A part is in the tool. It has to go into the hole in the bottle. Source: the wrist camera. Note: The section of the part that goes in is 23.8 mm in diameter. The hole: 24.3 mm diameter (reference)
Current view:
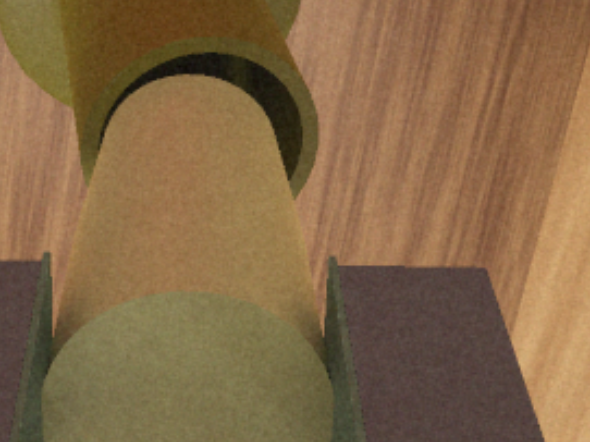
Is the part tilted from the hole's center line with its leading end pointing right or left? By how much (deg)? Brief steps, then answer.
Leading end at [189, 152]
30 mm back along its center line: [188, 328]
If it were straight, that would be at [239, 324]
The difference has a component of 49.8 px left
At about 10.76 px/mm, that's 49.8 / 10.76 = 4.6 mm
Its tail end leans asin(4.6 / 30) = 9° that way, so its leading end points right
=> right, 9°
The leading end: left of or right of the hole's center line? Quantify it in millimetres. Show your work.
Leading end at [189, 152], hole at [201, 146]
Gap along the axis ≈ 1.7 mm
Pushed straight in, it lands at [187, 144]
Its miss has a component of 12.9 px left
Scale that way ≈ 8.58 px/mm
Offset = 12.9 / 8.58 = 1.5 mm
=> left, 1.5 mm
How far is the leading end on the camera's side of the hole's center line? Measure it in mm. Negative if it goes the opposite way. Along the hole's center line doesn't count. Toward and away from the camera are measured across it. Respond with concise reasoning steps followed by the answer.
Leading end at [189, 152], hole at [201, 146]
Gap along the axis ≈ 1.7 mm
Pushed straight in, it lands at [187, 144]
Its miss has a component of 6.3 px toward the camera
Scale that way ≈ 7.42 px/mm
Offset = 6.3 / 7.42 = 0.8 mm
=> 0.8
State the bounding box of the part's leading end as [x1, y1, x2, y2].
[103, 74, 276, 226]
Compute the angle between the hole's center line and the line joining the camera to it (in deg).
33°
